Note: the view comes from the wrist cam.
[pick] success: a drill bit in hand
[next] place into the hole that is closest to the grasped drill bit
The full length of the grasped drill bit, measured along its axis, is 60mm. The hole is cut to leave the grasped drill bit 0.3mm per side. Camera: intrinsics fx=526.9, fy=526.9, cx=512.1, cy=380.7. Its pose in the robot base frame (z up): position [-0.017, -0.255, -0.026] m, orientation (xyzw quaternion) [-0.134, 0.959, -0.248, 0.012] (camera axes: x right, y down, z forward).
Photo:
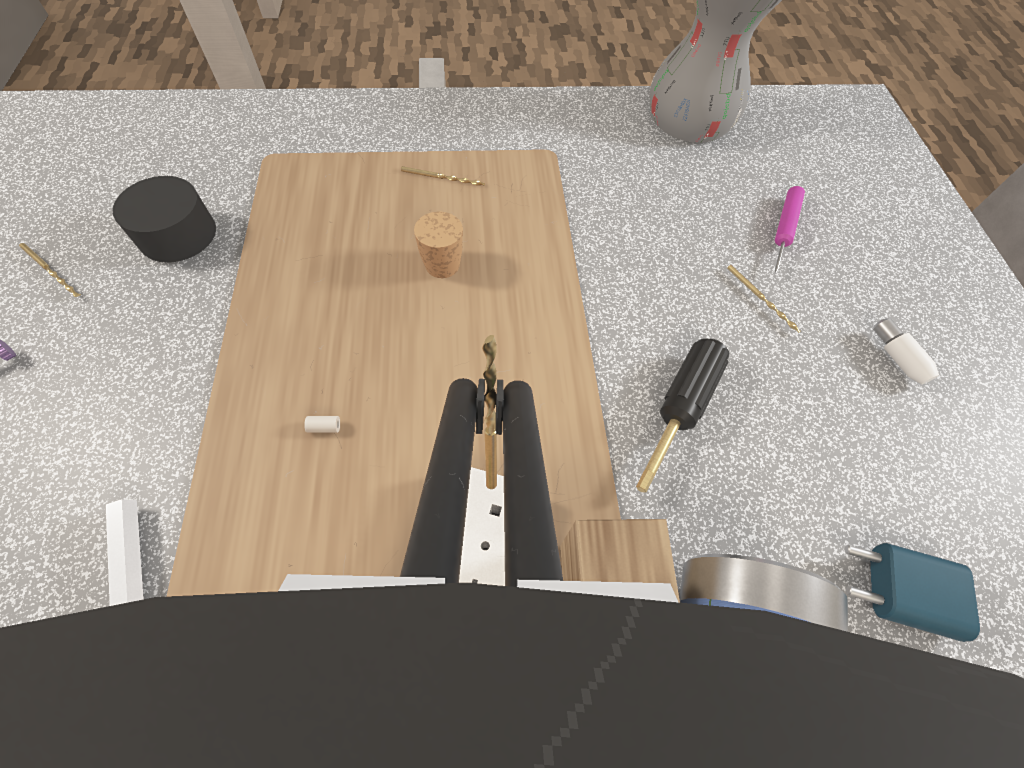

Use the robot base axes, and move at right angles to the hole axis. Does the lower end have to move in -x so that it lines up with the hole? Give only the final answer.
no
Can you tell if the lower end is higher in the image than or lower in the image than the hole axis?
higher
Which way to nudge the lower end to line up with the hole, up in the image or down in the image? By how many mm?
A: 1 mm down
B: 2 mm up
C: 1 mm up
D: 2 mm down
D
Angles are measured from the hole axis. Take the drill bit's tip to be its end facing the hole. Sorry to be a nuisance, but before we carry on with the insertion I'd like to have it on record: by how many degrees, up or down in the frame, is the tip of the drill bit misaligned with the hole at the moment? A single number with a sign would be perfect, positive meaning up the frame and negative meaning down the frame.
-16.5°
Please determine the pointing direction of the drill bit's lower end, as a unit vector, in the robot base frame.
[-0.10, 0.27, -0.96]
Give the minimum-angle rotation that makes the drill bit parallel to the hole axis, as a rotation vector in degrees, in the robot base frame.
[-16, -6, 0]
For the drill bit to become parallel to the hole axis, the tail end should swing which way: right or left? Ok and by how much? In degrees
1.3 deg right
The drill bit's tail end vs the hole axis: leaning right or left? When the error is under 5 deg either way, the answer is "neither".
neither
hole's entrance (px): (485, 545)
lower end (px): (491, 485)
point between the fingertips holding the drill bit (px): (490, 395)
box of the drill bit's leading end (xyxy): [486, 480, 496, 490]
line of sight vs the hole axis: 11.3 deg
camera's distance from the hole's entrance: 24.6 cm
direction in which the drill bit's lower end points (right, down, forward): [-0.02, 0.71, 0.70]
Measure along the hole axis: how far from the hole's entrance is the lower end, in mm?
Unclear from nearly end-on: roughly 63 to 88 mm. A side view would help.
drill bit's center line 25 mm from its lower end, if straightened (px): (492, 457)
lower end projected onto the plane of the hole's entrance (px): (489, 540)
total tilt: 16.6 deg
